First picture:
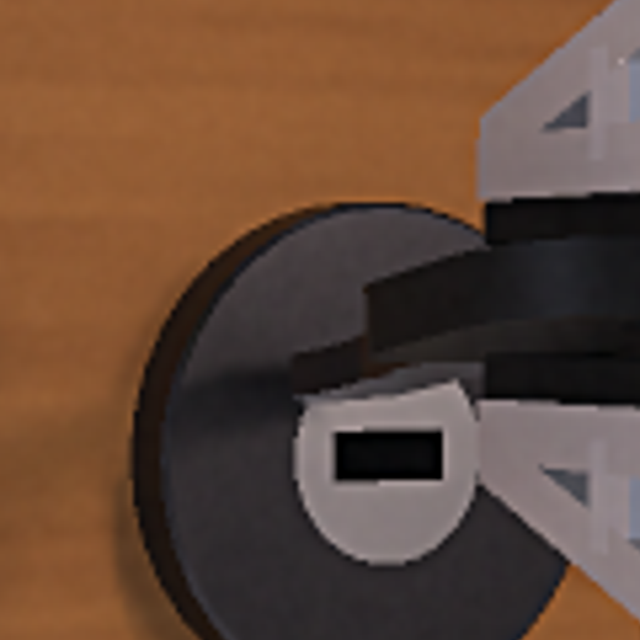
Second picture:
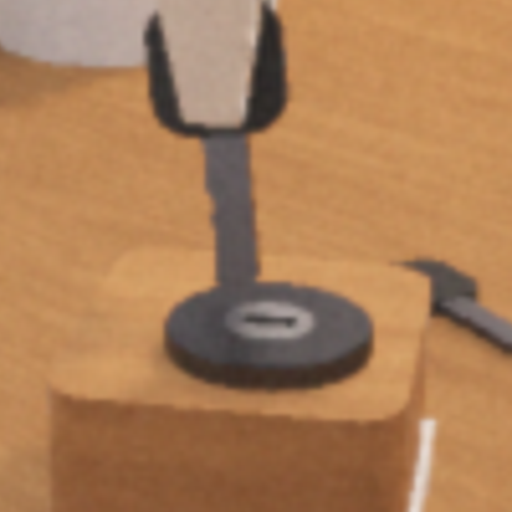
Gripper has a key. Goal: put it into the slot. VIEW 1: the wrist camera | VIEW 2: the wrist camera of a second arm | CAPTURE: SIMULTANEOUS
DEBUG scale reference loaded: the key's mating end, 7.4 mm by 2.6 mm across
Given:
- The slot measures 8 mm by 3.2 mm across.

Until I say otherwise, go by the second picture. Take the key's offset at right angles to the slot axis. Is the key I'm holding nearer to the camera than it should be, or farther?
It's farther than it should be.

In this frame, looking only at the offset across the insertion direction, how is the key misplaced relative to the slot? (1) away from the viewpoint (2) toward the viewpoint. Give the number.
1

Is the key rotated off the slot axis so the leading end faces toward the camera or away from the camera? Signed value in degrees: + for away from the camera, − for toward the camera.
-8.8

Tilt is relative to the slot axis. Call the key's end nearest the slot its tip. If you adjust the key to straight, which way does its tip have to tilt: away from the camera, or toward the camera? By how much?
Away from the camera, 8.8 degrees

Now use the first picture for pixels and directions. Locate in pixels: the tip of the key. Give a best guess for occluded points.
[320, 380]

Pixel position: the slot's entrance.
[388, 455]

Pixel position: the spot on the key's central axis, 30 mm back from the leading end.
[548, 317]

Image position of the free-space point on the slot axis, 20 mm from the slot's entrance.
[577, 471]

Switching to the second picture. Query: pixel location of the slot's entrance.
[269, 320]

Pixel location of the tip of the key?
[237, 296]

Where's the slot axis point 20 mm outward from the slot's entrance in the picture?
[272, 196]

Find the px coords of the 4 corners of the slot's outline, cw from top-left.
[245, 314], [297, 318], [294, 327], [241, 322]

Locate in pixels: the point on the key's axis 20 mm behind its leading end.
[225, 168]

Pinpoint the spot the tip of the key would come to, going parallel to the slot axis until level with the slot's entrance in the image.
[237, 305]

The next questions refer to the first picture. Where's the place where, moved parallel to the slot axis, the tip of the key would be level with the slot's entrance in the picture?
[308, 380]
